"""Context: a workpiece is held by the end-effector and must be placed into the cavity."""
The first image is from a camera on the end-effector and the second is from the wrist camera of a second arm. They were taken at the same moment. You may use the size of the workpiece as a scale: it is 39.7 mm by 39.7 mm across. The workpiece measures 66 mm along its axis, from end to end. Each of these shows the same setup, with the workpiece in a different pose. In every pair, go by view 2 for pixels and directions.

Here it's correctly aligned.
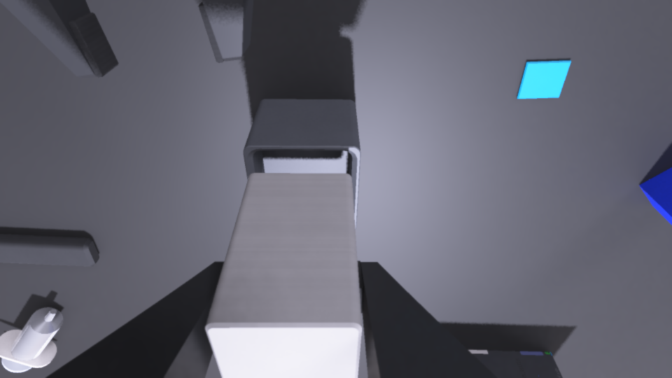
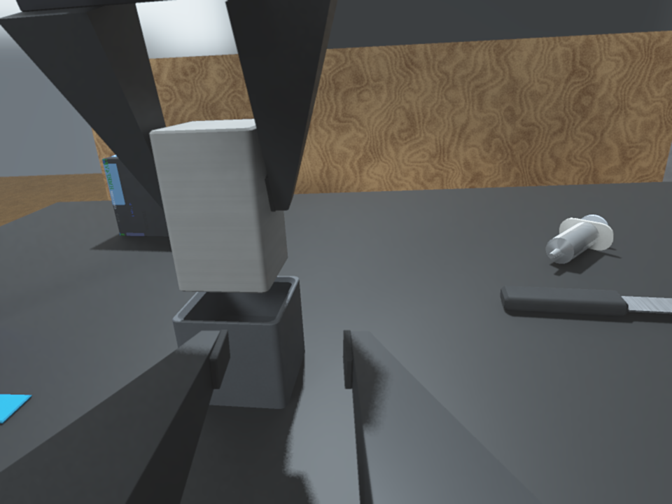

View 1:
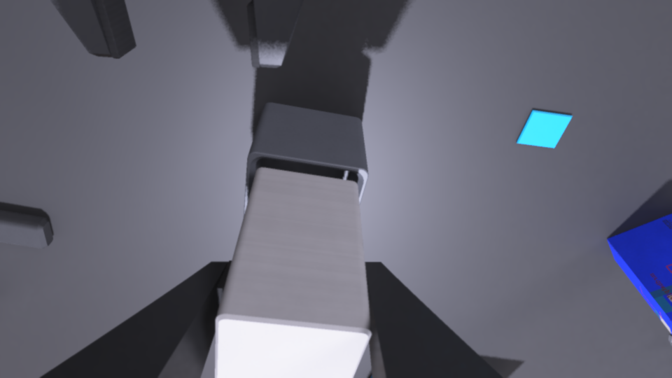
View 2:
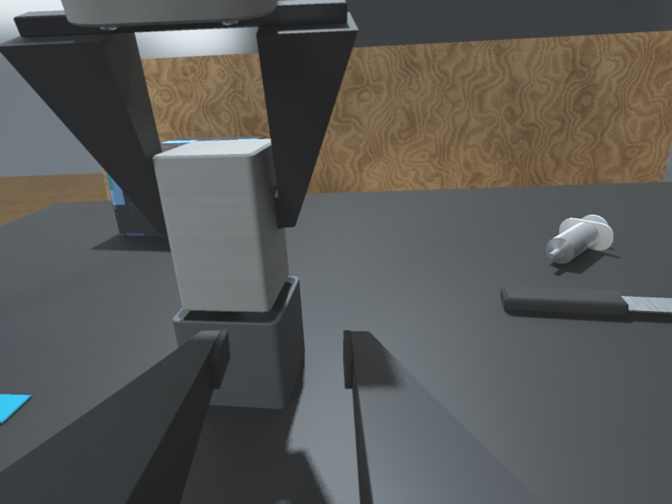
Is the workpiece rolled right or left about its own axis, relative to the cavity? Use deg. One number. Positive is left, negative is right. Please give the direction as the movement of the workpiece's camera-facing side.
0
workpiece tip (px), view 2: (239, 291)

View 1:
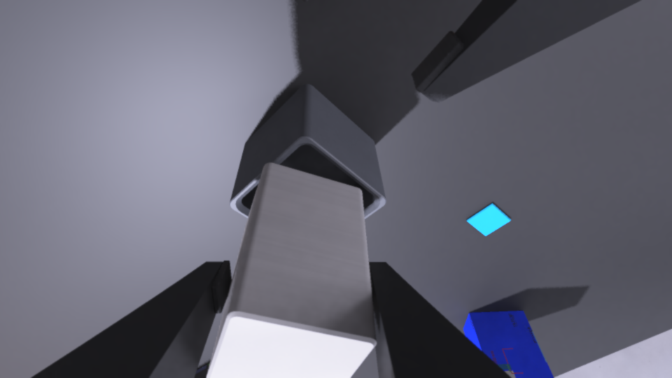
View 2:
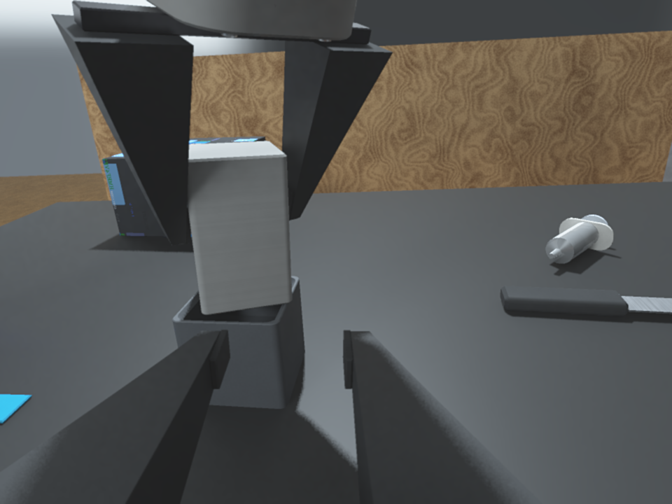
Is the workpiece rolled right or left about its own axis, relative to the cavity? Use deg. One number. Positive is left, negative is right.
-25
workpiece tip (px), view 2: (243, 290)
